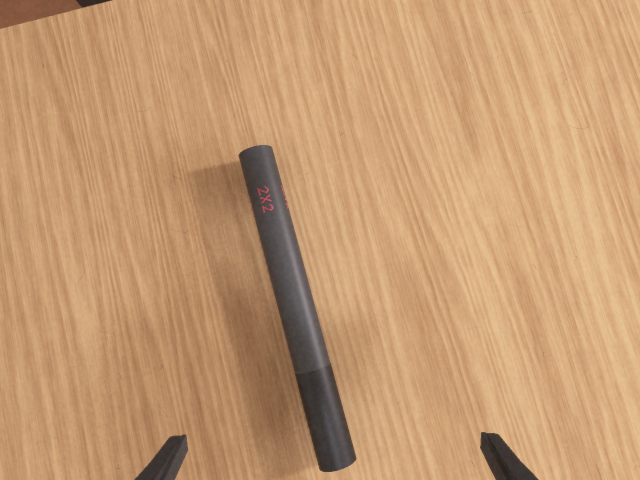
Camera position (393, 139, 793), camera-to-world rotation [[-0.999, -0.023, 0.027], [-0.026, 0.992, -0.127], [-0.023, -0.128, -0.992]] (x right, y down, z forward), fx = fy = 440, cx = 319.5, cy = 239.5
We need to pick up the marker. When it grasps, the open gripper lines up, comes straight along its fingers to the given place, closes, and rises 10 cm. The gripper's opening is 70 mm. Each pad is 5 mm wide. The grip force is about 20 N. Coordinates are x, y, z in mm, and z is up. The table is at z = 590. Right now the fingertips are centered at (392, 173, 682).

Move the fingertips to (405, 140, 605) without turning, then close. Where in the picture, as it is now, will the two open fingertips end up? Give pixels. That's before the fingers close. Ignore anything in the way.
(220, 299) and (385, 297)

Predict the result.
It slips out of the fingers as they lift.
